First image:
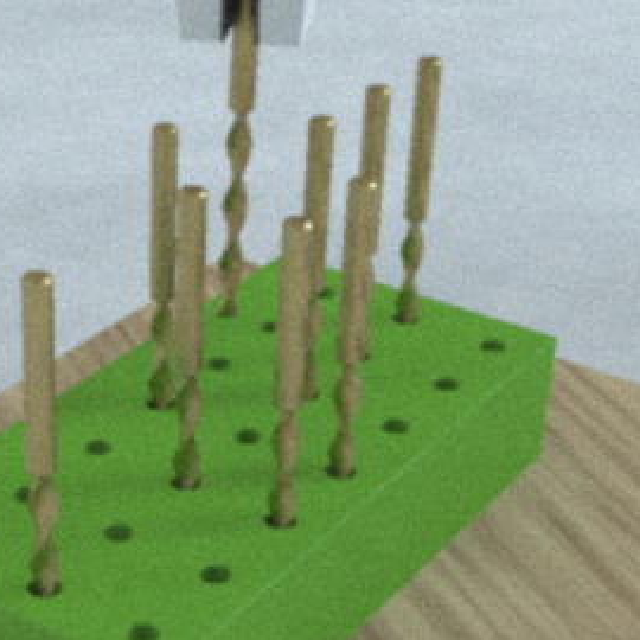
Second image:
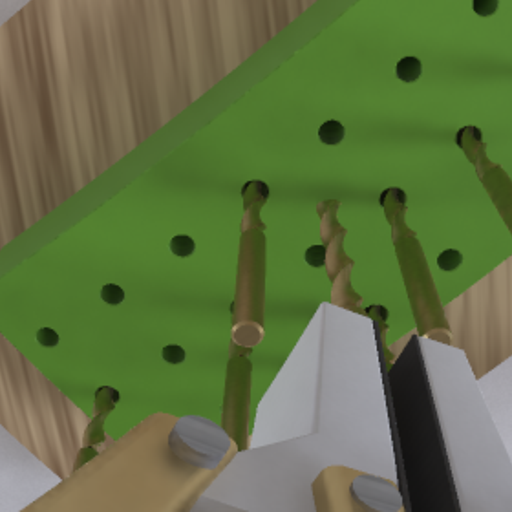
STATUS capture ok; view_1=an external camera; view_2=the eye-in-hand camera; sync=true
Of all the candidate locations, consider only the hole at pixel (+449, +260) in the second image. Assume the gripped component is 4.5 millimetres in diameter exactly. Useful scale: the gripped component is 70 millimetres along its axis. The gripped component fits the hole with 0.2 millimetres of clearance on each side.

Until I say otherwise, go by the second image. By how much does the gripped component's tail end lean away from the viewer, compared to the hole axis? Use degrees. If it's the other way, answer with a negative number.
1.0
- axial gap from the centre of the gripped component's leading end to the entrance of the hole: 14.5 mm
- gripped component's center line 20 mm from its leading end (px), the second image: (338, 256)

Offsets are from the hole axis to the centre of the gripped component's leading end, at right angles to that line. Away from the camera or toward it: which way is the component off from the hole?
toward

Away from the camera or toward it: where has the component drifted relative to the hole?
Toward it
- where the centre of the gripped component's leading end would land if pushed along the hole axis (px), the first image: (224, 386)
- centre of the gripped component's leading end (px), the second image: (328, 204)

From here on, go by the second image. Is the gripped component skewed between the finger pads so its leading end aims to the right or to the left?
left
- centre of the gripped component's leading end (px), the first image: (227, 315)
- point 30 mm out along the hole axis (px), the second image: (480, 337)
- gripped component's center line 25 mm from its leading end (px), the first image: (236, 185)
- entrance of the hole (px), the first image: (394, 425)

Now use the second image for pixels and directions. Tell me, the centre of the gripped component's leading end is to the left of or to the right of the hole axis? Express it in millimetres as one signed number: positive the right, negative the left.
-18.5

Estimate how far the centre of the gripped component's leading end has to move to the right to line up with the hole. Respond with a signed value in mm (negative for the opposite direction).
18.5
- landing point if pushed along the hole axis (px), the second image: (324, 174)
